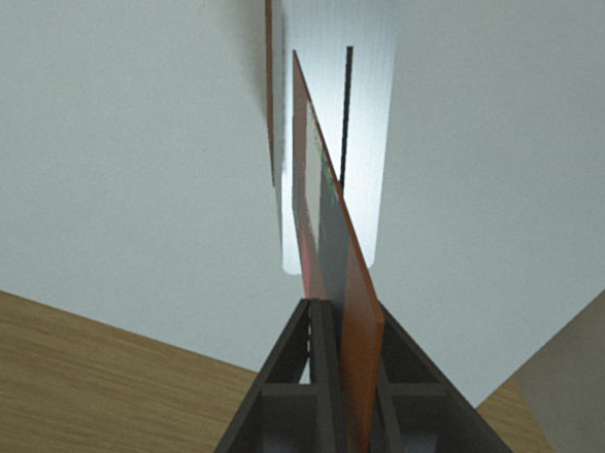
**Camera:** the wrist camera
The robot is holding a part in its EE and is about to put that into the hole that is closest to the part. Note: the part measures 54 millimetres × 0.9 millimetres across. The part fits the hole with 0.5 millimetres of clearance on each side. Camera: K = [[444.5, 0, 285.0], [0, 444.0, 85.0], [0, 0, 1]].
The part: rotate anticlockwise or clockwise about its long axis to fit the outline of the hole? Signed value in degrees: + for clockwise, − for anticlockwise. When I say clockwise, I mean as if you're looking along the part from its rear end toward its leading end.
0
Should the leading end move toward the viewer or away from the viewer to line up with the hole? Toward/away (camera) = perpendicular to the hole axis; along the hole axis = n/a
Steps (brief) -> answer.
Leading end at [293, 133], hole at [345, 126]
Gap along the axis ≈ 8.6 mm
Pushed straight in, it lands at [290, 120]
Its miss has a component of 22.5 px toward the viewer
Scale that way ≈ 2.71 px/mm
Offset = 22.5 / 2.71 = 8.3 mm
Answer: Away
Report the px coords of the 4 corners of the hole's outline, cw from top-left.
[347, 48], [353, 47], [343, 194], [338, 194]
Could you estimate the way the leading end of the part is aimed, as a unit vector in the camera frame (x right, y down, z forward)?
[-0.09, -0.40, 0.91]
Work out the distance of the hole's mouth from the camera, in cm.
14.7 cm
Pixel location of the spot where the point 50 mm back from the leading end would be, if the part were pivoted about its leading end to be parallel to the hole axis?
[318, 255]
